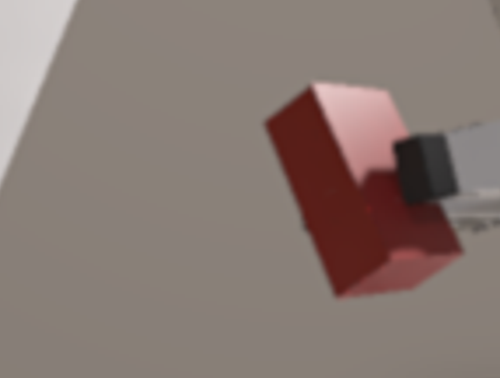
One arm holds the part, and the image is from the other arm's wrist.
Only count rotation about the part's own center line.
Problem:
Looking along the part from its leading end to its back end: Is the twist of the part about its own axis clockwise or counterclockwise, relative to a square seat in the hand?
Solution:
Counterclockwise
